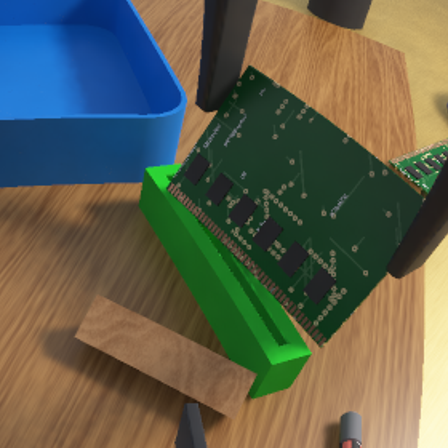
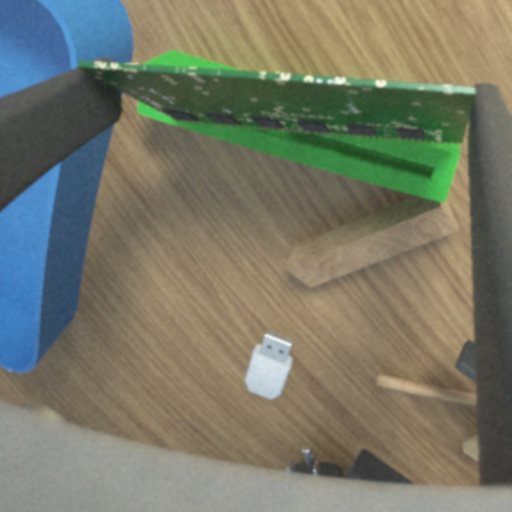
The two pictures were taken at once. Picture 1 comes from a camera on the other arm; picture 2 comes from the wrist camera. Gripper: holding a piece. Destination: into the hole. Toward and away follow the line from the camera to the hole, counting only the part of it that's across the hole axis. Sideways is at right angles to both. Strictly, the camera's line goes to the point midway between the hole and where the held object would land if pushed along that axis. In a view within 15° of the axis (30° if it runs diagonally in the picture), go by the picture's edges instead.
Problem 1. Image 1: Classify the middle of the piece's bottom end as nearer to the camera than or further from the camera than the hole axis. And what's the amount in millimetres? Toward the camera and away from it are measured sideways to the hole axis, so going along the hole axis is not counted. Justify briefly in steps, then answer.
Image 1: leading end at (239, 260), hole at (221, 248)
Image 2: leading end at (313, 131), hole at (288, 132)
Let g be the gap along the axis, d the offset away from image 1's camera, and s the offset to the right in image 1
s ≈ 7.8 mm
In image 1 it looks -2.1 mm out along the axis: 0.76 g + 0.65 d - 0.01 s = -2.1
In image 2 it looks 5.9 mm across the axis (right is positive): -0.96 d + 0.29 s = 5.9
Solving: g = 0.6 mm, d = -3.8 mm
Answer: 3.8 mm nearer

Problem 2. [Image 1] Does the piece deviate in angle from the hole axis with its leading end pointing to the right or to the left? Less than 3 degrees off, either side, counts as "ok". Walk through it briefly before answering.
Leading end at (239, 260)
50 mm back along its center line: (317, 156)
If it were straight, that would be at (277, 153)
The difference has a component of 42.0 px to the right
At about 2.94 px/mm, that's 42.0 / 2.94 = 14.3 mm
Its back end leans asin(14.3 / 50) = 17° that way, so its leading end points to the left
Answer: left

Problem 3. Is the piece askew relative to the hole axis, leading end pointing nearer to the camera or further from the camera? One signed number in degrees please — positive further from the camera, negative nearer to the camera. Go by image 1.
-25

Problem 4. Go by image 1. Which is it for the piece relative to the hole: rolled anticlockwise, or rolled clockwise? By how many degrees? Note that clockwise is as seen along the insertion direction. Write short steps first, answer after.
Across its leading end, its midline runs from (170, 192) to (317, 343)
Matched to the hole, that would run from (183, 197) to (305, 341)
So it's rolled about 12° anticlockwise
Answer: 12 degrees anticlockwise
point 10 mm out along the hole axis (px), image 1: (228, 229)
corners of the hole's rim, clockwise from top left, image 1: (166, 175), (173, 174), (287, 342), (279, 344)
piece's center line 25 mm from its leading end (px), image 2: (295, 113)
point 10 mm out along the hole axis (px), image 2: (279, 143)
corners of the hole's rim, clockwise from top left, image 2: (157, 87), (433, 167), (430, 178), (156, 98)
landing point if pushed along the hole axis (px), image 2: (313, 130)
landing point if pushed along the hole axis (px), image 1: (238, 261)
